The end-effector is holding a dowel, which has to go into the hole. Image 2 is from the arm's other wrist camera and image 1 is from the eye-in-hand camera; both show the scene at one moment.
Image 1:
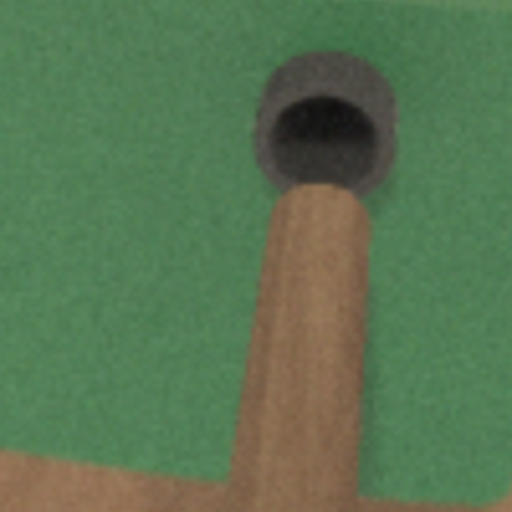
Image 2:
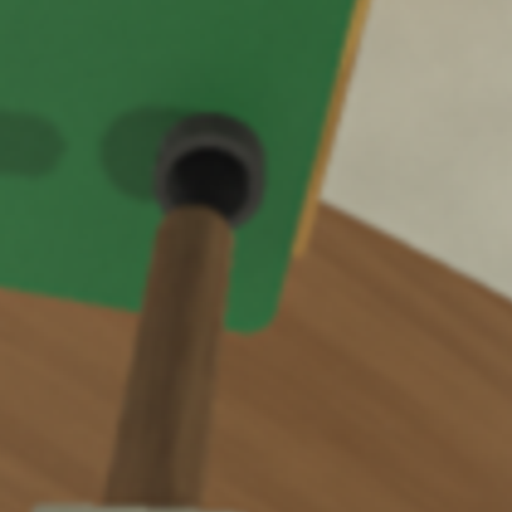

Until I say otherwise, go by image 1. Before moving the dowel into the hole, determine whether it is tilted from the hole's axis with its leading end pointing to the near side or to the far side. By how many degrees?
near side, 0.6°
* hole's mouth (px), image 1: [324, 144]
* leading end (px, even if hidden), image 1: [320, 219]
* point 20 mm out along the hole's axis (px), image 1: [308, 272]
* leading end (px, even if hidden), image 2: [195, 235]
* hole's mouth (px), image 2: [208, 185]
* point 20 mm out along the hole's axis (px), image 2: [197, 276]
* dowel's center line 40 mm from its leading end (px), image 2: [157, 478]
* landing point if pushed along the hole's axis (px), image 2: [201, 187]
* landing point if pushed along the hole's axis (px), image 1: [328, 152]
